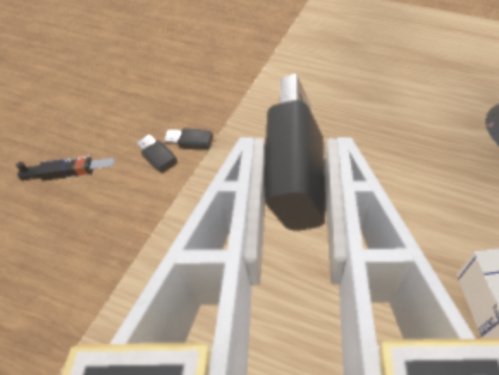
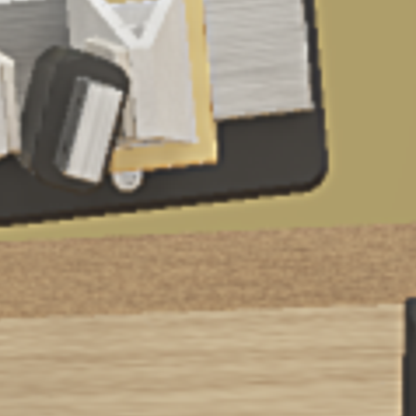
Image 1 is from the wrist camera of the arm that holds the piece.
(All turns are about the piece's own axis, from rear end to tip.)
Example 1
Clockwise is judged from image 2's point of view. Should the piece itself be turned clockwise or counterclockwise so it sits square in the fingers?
counterclockwise
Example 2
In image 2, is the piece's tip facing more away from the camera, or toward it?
toward
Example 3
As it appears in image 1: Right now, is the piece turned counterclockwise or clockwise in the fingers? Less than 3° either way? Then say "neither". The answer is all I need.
counterclockwise
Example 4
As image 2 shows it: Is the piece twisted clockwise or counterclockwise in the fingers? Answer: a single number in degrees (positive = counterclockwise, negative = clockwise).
-20.4
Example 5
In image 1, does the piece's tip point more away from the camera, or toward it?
away
